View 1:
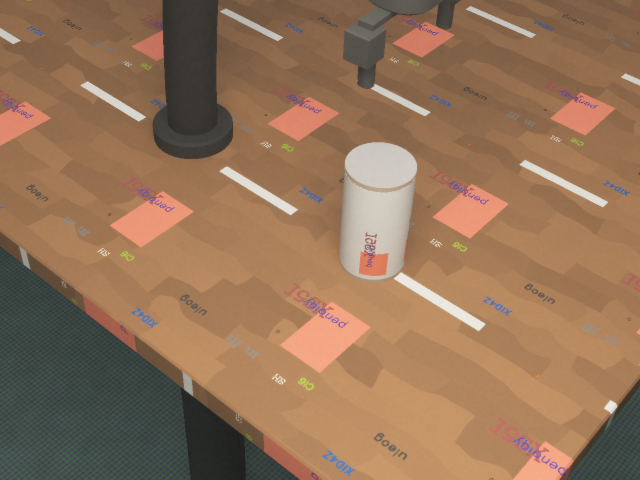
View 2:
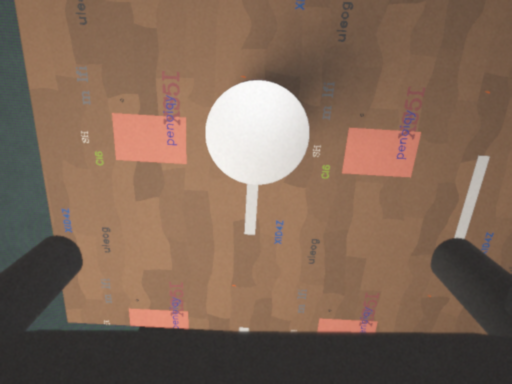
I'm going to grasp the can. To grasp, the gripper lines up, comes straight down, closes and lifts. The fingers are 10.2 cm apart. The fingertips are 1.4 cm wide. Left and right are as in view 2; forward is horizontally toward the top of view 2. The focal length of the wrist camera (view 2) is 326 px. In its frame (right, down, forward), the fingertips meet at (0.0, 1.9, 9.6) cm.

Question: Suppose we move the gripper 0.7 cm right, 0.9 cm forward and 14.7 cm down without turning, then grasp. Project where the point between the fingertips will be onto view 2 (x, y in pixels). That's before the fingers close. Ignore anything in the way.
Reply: (266, 137)

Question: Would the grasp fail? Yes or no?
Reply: No

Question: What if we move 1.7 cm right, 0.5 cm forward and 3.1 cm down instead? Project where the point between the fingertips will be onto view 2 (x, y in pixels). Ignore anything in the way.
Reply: (302, 202)

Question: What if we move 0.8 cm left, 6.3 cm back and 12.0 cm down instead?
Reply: (246, 246)

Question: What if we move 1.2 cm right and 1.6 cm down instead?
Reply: (291, 232)

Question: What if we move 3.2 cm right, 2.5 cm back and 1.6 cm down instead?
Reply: (344, 293)

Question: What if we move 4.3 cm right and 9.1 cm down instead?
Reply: (333, 171)

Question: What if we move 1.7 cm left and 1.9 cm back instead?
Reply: (203, 309)

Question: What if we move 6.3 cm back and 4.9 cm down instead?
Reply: (256, 315)

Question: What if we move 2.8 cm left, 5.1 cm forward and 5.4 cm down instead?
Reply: (185, 72)
